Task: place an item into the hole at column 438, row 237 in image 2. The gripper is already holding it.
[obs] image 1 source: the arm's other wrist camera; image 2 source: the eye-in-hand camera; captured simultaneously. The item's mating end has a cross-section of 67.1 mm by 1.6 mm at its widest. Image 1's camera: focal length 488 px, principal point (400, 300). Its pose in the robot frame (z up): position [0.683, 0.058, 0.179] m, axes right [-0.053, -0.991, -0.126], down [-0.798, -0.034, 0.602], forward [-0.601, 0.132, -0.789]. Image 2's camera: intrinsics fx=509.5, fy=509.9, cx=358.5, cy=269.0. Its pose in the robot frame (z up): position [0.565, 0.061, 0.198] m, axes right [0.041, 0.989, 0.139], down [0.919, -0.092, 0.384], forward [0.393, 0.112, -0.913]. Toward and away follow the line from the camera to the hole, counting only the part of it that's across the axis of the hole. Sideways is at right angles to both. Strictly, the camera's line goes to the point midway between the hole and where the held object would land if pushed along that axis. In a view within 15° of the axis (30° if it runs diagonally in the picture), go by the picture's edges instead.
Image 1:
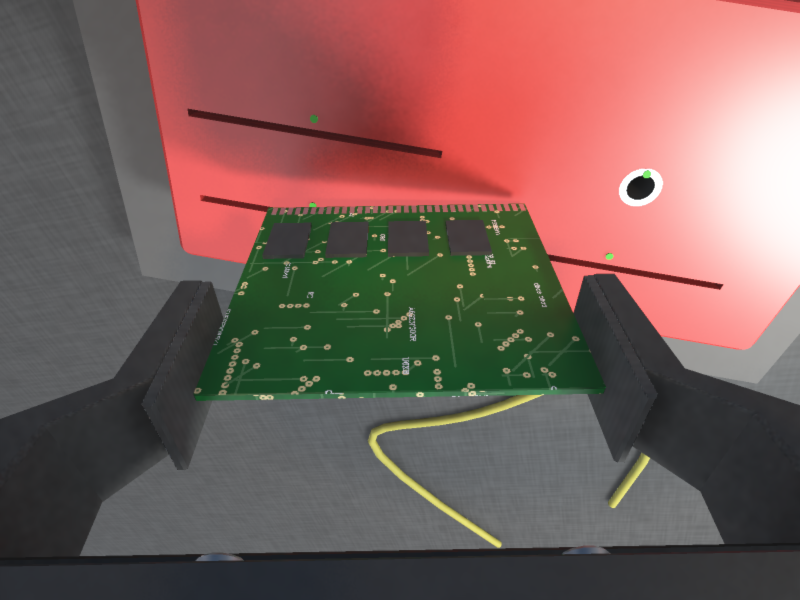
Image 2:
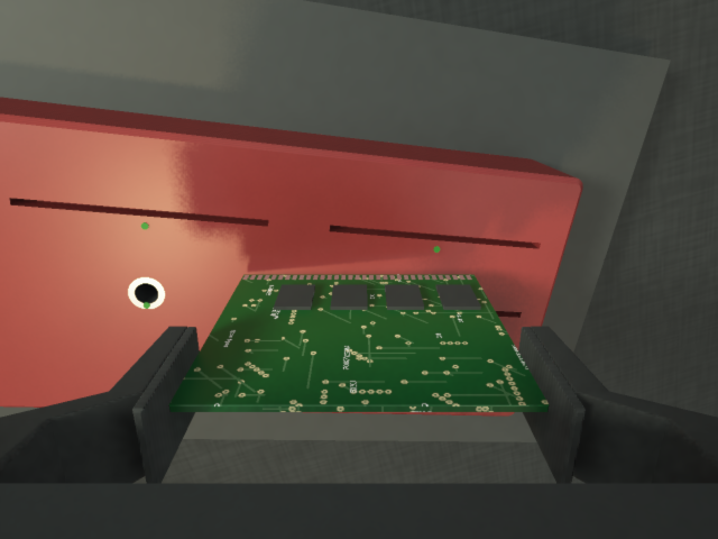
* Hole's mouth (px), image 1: (313, 217)
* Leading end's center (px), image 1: (396, 207)
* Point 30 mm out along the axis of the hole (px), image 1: (280, 274)
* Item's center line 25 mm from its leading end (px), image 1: (397, 262)
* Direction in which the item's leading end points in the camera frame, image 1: [-0.01, -0.63, 0.78]
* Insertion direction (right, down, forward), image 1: [0.13, -0.60, 0.79]
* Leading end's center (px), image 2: (359, 277)
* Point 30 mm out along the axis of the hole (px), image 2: (472, 276)
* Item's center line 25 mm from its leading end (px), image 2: (359, 314)
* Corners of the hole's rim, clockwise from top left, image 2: (333, 225), (538, 242), (536, 248), (332, 231)
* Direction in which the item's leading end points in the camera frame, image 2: [0.00, -0.36, 0.93]
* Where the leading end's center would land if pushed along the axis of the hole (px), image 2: (355, 266)
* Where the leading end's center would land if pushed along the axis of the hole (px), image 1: (400, 195)
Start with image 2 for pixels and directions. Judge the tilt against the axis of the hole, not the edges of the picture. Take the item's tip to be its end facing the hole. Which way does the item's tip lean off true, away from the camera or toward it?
Away
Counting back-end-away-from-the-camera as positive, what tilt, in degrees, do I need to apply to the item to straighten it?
6 degrees
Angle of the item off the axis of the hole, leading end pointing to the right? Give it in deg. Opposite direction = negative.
6
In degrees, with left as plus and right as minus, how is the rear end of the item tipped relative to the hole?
+6°
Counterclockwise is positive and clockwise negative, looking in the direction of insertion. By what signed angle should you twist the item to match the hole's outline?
-7°
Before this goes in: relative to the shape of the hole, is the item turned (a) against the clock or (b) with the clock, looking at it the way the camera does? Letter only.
a
